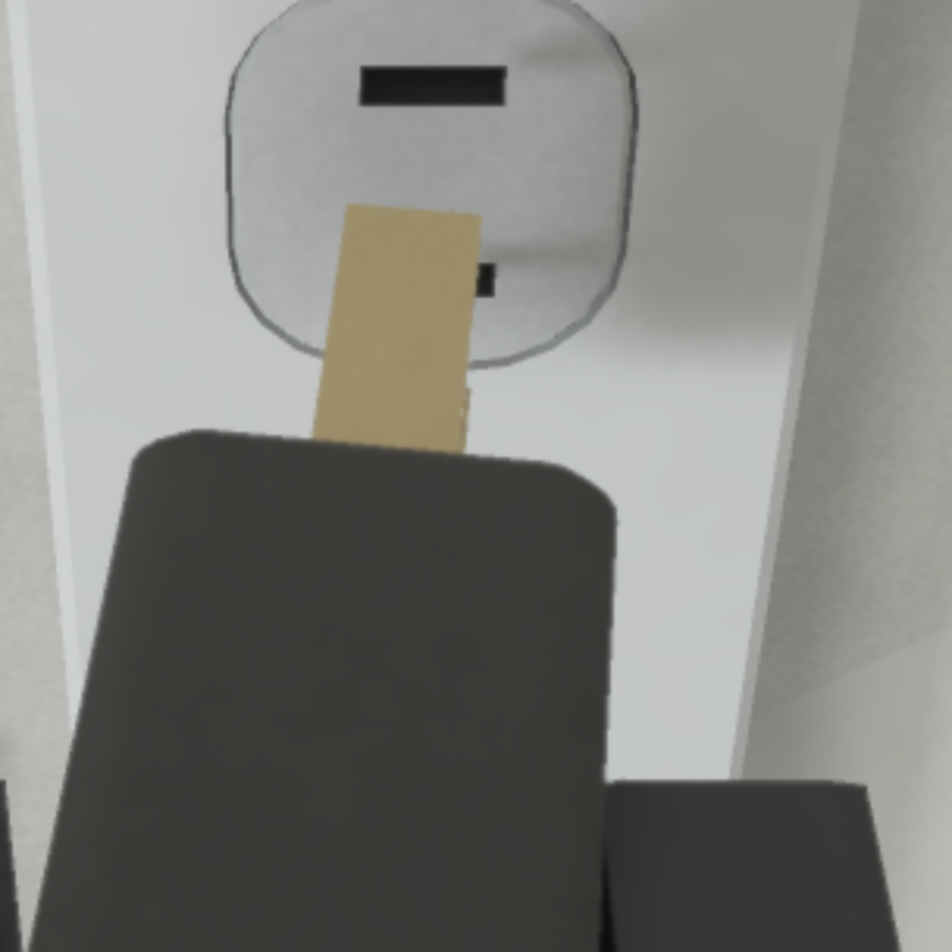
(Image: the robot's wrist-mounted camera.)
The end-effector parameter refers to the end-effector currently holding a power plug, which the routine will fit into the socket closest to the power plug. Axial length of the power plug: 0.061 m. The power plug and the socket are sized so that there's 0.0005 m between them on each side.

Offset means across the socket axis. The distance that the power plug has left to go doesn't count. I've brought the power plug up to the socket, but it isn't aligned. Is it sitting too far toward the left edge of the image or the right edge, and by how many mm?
The left edge, 1.2 mm

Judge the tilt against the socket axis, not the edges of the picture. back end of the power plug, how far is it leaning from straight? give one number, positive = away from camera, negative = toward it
+8°

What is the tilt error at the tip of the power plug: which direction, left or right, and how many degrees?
Right, 7°
